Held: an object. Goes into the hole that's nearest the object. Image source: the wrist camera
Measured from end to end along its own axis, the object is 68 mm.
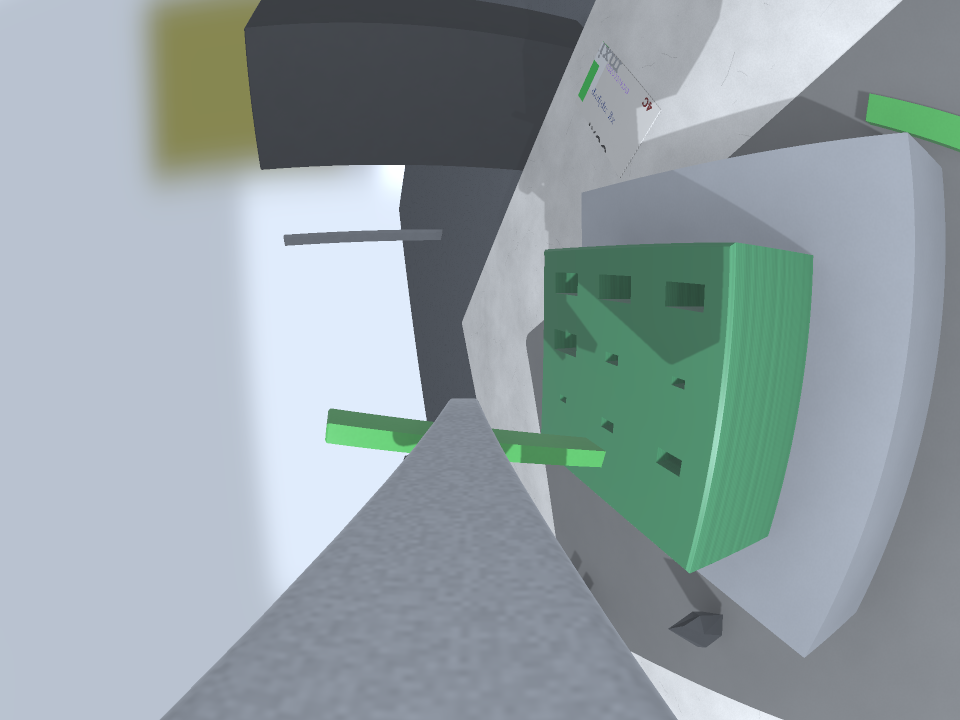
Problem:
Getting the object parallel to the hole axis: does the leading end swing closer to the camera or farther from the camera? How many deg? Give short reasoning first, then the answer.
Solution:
If it were straight, the object would be seen about 60° from end-on
It's seen about 55° from end-on
Its rear end leans 60 - 55 = 5° closer to the camera, so its leading end points farther from the camera
So: 5 degrees closer
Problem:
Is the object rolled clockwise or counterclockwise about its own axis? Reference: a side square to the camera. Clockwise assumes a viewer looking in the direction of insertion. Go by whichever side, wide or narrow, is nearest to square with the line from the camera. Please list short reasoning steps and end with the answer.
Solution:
Across its leading end, its midline runs from (592, 458) to (596, 445)
Square to the camera, that would run from (594, 458) to (595, 445)
So it's rolled about 19° clockwise
So: clockwise
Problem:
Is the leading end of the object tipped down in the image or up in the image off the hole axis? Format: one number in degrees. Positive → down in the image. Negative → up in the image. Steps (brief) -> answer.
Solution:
Leading end at (594, 452)
50 mm back along its center line: (407, 435)
If it were straight, that would be at (405, 480)
The difference has a component of 43.2 px up in the image
At about 4.35 px/mm, that's 43.2 / 4.35 = 9.9 mm
Its rear end leans asin(9.9 / 50) = 11° that way, so its leading end points down in the image
So: 11
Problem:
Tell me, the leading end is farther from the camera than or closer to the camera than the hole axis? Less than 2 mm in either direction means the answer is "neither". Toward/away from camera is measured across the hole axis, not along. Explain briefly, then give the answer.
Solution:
Leading end at (594, 452), hole at (668, 461)
Gap along the axis ≈ 24.0 mm
Pushed straight in, it lands at (663, 438)
Its miss has a component of 0.6 px farther from the camera
Scale that way ≈ 2.12 px/mm
Offset = 0.6 / 2.12 = 0.3 mm
So: neither
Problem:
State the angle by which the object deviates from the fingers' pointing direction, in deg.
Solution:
74
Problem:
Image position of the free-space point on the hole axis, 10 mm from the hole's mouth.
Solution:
(641, 468)
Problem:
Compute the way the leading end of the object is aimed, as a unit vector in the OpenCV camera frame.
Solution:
[0.93, 0.15, 0.32]
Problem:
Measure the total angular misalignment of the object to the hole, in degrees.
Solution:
13
